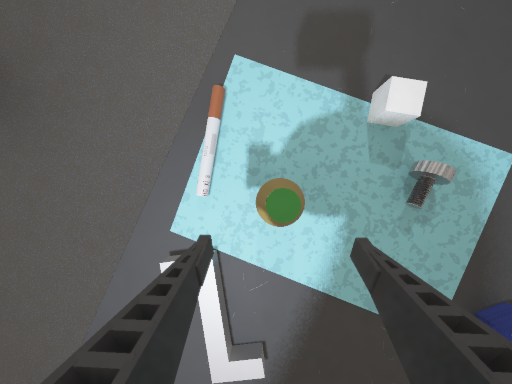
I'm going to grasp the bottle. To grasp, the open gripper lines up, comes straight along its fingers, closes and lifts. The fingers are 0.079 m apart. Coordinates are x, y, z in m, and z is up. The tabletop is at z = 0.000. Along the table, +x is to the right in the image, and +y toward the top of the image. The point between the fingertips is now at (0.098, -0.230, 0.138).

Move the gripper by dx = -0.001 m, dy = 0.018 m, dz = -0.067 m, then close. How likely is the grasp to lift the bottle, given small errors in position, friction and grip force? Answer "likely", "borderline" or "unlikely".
likely
